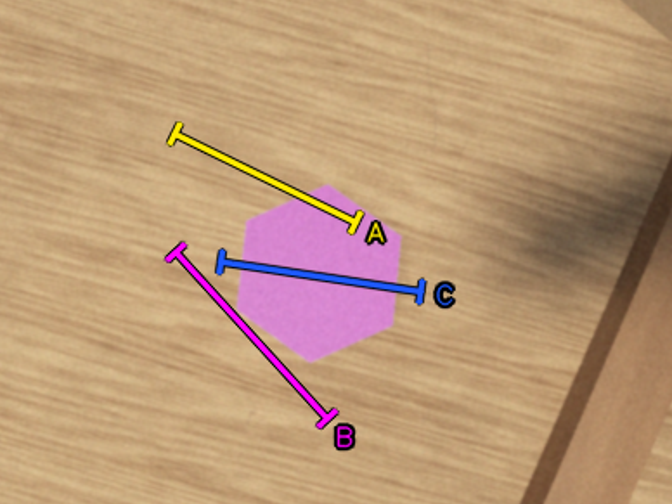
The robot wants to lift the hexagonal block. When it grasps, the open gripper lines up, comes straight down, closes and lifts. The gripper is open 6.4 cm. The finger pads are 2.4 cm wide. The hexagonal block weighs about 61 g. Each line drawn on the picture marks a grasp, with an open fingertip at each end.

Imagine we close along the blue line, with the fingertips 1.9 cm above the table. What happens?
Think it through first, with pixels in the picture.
Open fingertips: (220, 261) and (420, 291)
Way in: clear.
The fingers overlap it by 1.9 cm from their tips.
Width at the pads: 4.5 cm
Once gripped, the pads press on it head-on.
Weight: about 61 g
Center of mass: (319, 278), 0.1 cm horizontally from the middle of where it's gripped
The pads can hold that.
Answer: It's held firmly, and lifts cleanly.
